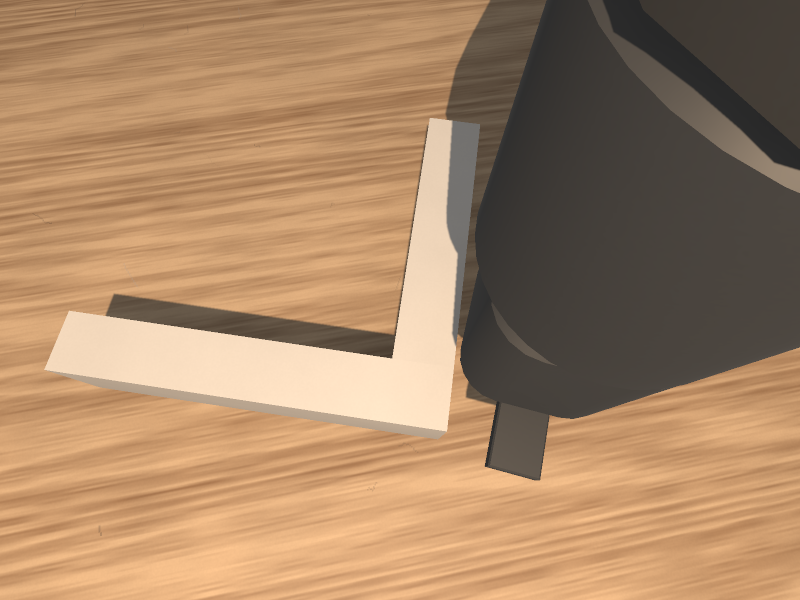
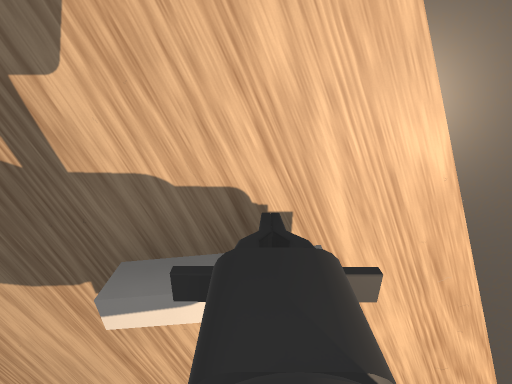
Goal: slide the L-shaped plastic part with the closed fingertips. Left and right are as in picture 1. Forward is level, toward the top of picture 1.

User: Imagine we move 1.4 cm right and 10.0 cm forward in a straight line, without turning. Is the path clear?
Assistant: Yes.
